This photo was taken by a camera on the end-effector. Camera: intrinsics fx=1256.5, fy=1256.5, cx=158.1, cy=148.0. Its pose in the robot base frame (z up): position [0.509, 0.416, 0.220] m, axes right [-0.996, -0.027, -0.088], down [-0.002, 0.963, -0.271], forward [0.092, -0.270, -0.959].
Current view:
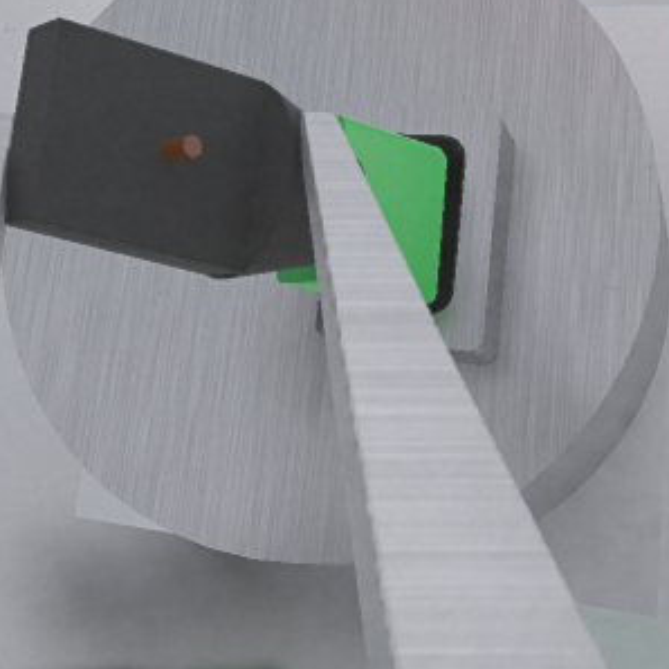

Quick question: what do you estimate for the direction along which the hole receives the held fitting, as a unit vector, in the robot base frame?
[-0.31, 0.04, -0.95]

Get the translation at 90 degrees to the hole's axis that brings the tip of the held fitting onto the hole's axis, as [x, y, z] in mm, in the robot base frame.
[1.4, -1.8, -0.5]

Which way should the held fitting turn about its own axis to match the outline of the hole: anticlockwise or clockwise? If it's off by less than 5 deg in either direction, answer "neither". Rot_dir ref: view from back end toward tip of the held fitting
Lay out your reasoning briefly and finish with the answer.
Across its tip, its midline runs from [408, 303] to [420, 156]
Matched to the hole, that would run from [408, 303] to [420, 156]
So it's rolled about 0°
So: neither

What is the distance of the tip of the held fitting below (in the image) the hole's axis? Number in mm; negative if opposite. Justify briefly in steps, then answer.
Tip at [414, 228], hole at [408, 221]
Gap along the axis ≈ 3.2 mm
Pushed straight in, it lands at [420, 235]
Its miss has a component of 14.8 px toward the bottom of the picture
Scale that way ≈ 8.01 px/mm
Offset = 14.8 / 8.01 = 1.8 mm
So: 1.8

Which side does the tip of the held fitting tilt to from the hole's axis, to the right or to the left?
right

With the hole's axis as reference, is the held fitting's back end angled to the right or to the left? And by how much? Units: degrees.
left, 31 deg

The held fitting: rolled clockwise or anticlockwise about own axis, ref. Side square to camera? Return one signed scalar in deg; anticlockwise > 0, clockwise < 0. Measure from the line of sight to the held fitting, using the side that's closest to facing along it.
15

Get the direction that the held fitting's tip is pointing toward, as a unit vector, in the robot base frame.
[-0.76, 0.06, -0.65]

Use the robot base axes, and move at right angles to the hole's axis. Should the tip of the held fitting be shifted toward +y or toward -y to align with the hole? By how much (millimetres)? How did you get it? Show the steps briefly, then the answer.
Move to the right ≈ -1.4 mm, along [-0.95, -0.05, 0.31]
Move toward the bottom of the picture ≈ -1.8 mm, along [-0.03, 1.00, 0.05]
y: -1.4 × -0.05 + -1.8 × 1.0 = -1.7 mm
So: -y, 1.7 mm

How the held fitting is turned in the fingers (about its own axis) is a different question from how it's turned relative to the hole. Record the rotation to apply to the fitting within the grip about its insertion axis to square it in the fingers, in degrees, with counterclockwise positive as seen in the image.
+13°

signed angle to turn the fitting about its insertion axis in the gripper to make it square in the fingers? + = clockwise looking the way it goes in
-13°

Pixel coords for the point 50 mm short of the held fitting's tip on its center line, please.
[52, 127]

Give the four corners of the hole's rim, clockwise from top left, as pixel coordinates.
[370, 137], [463, 139], [447, 312], [352, 304]

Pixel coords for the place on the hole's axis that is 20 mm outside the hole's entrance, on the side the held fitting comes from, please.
[367, 176]

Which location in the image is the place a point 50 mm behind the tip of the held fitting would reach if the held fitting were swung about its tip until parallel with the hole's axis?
[286, 85]
